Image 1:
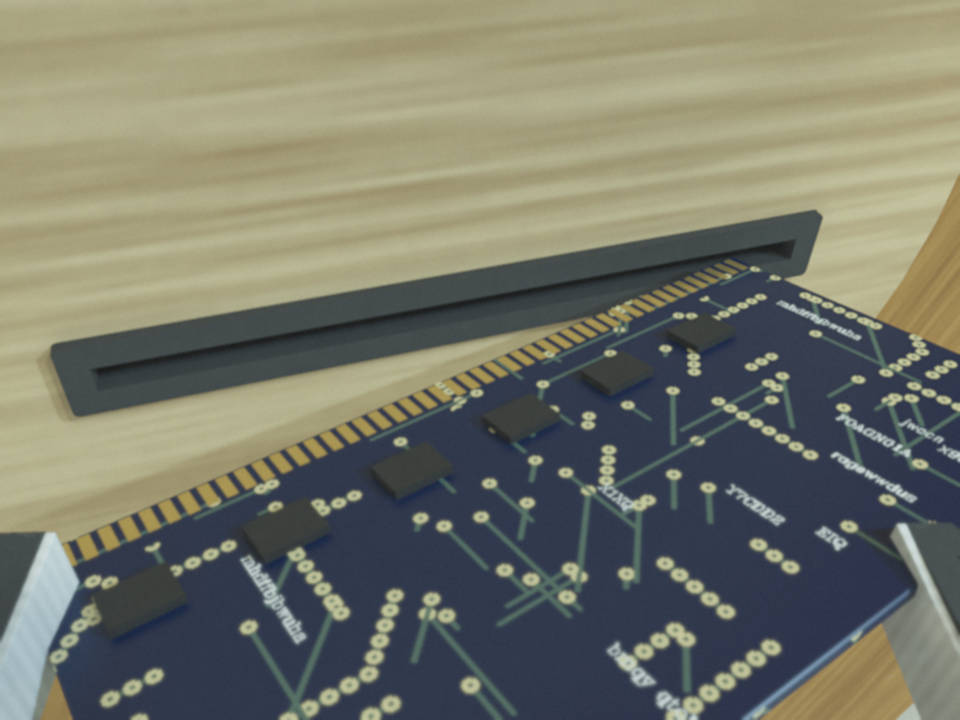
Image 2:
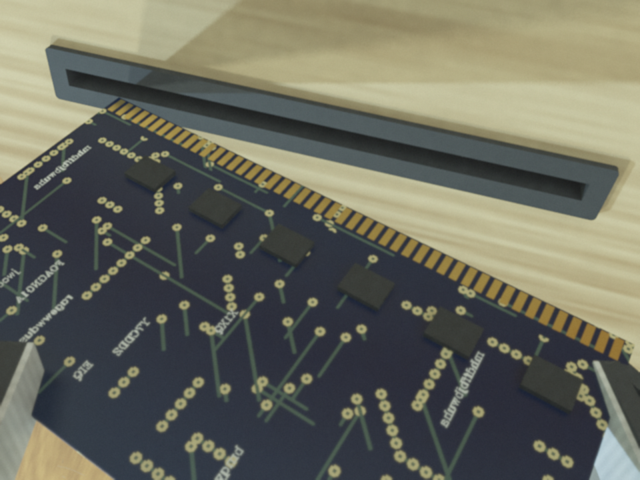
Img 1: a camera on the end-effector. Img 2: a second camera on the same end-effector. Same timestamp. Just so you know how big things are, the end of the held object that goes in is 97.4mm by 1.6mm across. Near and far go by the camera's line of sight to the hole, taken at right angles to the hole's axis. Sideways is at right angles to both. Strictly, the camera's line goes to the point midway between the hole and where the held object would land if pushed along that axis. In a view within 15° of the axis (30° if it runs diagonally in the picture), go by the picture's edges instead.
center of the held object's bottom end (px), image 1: (449,382)
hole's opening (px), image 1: (479,308)
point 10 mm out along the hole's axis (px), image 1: (503,353)
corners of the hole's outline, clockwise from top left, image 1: (95,368), (793,239), (786,259), (103,390)
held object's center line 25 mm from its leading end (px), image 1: (587,490)
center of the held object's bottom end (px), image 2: (336,203)
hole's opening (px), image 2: (310,131)
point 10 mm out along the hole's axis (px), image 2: (295,160)
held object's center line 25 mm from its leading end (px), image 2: (245,311)
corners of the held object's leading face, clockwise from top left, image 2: (129,101), (617,334), (612,340), (131,108)
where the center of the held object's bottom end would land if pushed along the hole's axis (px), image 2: (356,153)
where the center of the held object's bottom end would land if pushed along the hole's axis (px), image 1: (414,305)

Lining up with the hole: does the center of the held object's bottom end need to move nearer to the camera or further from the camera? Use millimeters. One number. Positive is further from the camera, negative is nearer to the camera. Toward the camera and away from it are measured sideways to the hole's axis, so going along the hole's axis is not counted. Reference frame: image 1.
5.5

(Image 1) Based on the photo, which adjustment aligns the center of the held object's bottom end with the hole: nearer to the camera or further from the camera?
further

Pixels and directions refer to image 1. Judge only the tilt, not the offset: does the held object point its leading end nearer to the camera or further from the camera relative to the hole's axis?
further

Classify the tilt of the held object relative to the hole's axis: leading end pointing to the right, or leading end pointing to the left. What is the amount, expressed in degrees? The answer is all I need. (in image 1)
19.2° left

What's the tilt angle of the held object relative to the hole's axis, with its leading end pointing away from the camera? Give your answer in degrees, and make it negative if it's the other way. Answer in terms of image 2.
-14.2

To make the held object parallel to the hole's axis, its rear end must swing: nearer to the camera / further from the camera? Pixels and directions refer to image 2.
nearer
